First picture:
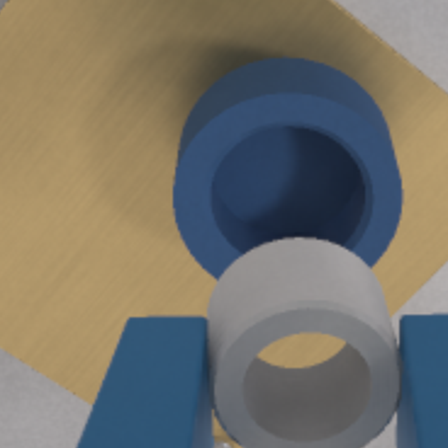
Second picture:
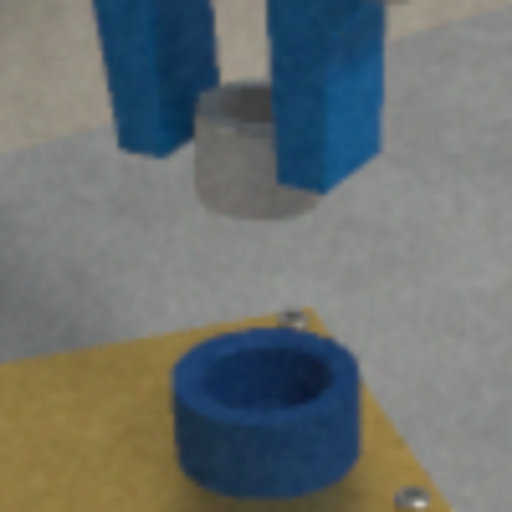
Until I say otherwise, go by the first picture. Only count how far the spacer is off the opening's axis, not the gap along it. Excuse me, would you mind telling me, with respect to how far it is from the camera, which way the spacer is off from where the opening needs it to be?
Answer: Too near the camera

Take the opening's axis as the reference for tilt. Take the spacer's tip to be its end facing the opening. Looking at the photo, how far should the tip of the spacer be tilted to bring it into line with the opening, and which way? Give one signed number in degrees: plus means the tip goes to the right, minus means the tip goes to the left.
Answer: 2.6°

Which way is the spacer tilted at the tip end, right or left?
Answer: Left
